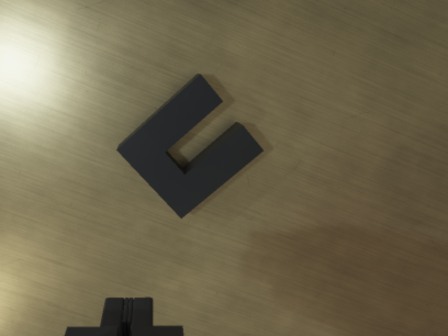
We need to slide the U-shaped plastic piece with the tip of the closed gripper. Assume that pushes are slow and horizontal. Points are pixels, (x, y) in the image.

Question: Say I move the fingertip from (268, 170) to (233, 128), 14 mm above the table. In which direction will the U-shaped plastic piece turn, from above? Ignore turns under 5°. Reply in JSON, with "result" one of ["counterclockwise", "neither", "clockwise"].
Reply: {"result": "counterclockwise"}
